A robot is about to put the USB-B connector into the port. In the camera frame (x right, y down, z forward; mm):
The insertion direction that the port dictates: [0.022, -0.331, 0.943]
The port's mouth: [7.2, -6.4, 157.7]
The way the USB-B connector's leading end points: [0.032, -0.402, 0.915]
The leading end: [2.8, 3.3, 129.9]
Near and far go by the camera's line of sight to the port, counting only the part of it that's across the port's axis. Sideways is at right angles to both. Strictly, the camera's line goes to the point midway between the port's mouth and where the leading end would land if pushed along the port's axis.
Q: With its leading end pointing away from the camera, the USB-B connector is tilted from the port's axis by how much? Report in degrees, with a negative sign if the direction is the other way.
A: -4

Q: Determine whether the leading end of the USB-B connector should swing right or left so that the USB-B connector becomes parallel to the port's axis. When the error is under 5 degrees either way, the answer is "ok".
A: ok

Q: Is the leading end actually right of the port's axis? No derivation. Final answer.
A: no
